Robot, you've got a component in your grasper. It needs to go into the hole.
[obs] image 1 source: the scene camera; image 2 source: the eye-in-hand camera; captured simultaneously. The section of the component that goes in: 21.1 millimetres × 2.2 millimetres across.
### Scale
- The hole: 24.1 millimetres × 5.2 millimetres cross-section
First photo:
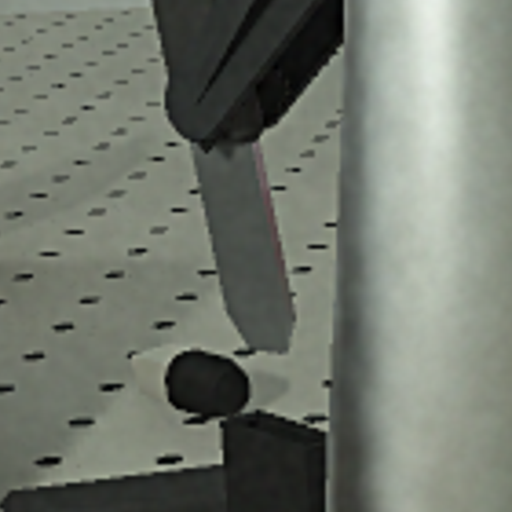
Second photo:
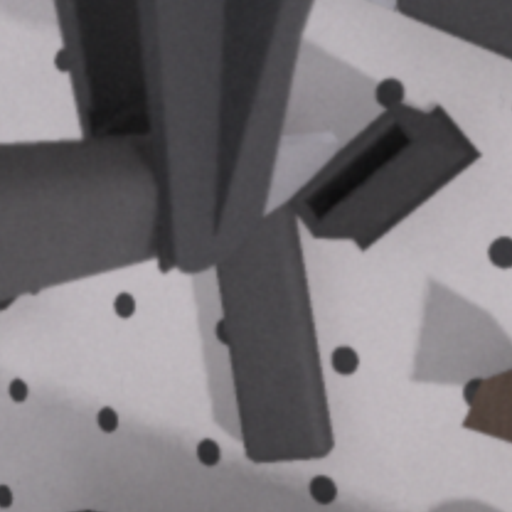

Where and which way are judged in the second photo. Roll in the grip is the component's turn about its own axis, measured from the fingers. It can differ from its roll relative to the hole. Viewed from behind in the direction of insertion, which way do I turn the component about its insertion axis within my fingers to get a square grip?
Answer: Anticlockwise

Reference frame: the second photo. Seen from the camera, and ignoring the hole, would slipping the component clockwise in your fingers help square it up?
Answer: No

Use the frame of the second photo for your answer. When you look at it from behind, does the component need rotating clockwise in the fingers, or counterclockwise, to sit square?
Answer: counterclockwise

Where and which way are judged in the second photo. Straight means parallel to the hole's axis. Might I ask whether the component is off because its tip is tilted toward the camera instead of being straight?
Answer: No

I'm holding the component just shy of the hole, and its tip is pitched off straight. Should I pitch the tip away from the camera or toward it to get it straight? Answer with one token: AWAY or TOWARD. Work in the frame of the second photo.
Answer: TOWARD

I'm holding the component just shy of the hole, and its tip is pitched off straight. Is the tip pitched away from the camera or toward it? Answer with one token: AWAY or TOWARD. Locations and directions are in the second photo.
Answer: AWAY

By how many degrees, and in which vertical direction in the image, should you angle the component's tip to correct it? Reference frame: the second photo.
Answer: 7° down

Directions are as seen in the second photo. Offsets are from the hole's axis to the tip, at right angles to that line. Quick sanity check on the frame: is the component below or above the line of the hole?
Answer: Below

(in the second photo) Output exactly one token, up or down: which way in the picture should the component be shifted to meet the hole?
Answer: up

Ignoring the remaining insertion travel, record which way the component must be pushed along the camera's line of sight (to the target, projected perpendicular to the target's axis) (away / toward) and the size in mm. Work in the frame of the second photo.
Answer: Toward, 2 mm
